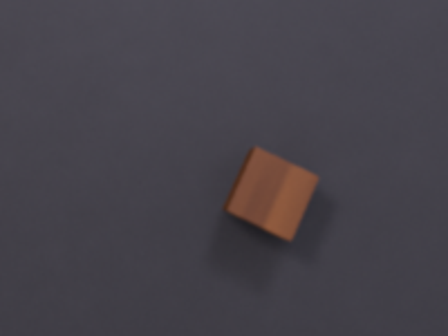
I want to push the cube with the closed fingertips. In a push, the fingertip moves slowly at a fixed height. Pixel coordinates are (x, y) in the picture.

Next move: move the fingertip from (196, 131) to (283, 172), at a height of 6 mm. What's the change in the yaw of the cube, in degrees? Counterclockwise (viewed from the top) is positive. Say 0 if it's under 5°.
-53
